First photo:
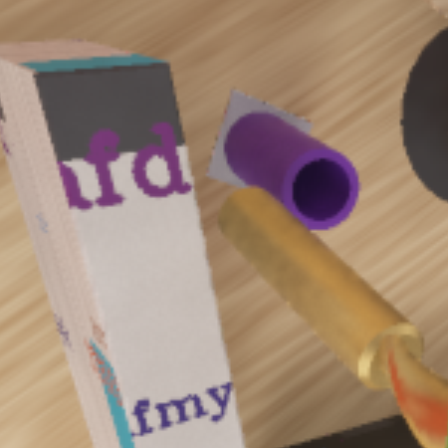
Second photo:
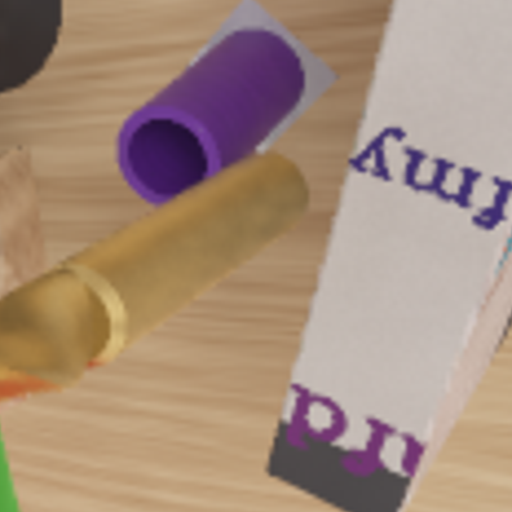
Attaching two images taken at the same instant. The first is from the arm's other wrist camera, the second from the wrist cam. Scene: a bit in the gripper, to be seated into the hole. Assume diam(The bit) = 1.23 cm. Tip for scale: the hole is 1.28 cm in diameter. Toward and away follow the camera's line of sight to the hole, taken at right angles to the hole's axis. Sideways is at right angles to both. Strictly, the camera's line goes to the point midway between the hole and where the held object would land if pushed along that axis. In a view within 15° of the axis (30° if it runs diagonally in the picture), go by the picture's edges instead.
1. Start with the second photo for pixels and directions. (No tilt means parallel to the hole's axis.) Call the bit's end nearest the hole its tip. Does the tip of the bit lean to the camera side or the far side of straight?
It leans to the far side, by 5.8°.
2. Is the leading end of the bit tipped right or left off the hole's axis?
Right
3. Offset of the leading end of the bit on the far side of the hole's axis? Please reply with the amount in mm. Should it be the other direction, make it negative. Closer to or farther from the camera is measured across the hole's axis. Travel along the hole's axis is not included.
-9.2
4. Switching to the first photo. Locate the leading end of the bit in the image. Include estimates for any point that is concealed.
(246, 214)
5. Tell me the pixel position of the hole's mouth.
(321, 190)
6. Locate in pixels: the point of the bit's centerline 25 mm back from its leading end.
(308, 275)
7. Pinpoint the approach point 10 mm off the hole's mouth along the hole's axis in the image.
(343, 204)
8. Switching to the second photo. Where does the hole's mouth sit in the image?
(166, 158)
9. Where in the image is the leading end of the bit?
(269, 191)
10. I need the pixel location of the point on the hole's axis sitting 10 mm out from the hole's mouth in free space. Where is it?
(136, 186)
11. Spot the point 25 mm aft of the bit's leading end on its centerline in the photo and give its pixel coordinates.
(190, 243)
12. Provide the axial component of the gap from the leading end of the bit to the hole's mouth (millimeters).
1.9
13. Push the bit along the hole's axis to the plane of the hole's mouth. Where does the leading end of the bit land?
(274, 185)
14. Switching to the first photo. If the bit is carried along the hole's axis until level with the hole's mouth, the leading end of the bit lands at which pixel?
(243, 211)
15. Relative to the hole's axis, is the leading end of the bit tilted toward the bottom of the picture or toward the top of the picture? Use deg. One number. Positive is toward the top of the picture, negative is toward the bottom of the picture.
+8.8
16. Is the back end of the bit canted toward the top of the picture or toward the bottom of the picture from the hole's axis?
Down
